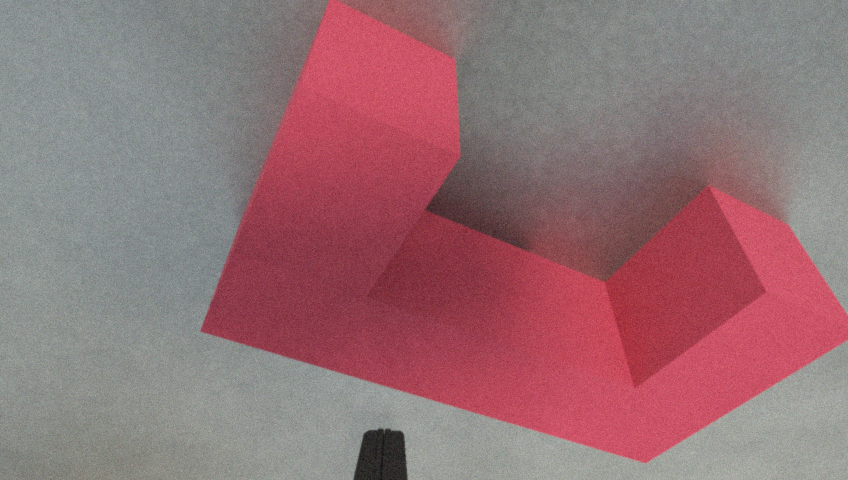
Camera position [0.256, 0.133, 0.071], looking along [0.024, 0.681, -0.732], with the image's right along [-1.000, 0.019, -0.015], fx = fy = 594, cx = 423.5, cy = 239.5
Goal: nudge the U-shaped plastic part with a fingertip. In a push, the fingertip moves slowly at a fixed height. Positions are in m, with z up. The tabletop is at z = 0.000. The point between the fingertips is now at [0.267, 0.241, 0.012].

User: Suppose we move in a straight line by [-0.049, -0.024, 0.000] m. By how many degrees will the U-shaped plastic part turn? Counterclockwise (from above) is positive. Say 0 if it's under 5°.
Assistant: 20
